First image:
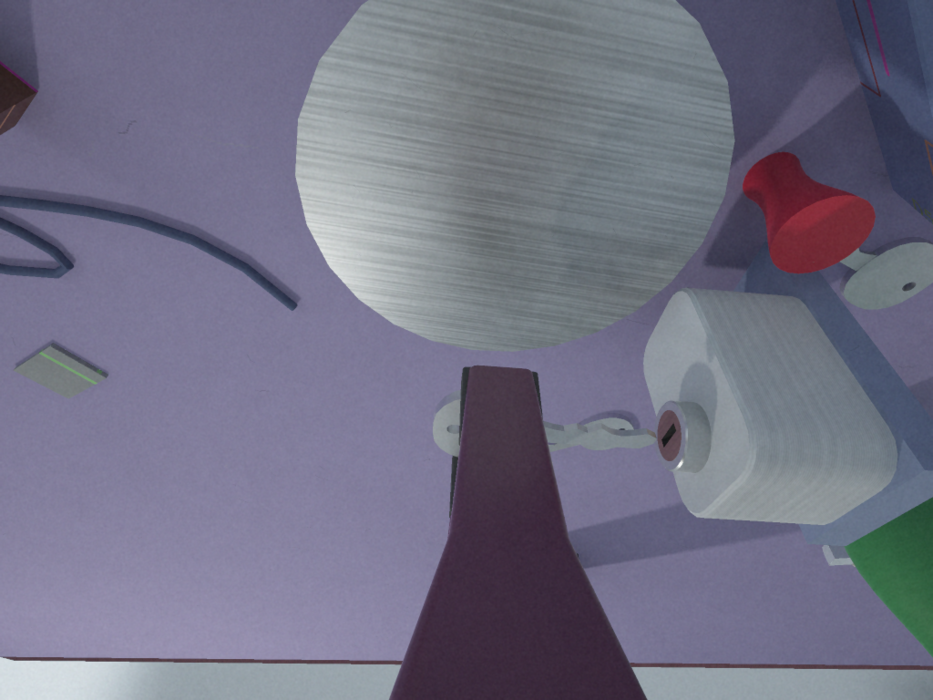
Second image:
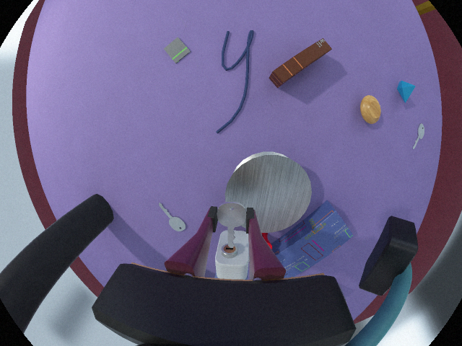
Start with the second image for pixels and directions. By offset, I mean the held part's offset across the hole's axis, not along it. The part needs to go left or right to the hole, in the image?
Left
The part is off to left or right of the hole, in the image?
Right
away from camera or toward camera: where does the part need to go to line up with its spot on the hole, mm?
away from camera, 3.2 mm
